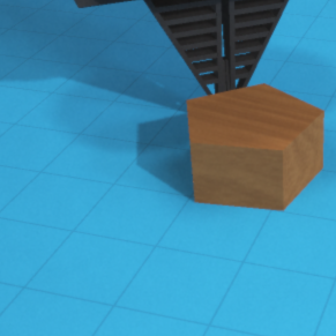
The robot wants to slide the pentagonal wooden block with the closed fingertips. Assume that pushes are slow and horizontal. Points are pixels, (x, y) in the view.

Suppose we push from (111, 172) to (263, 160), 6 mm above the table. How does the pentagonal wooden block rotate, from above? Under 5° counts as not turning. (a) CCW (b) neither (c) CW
b
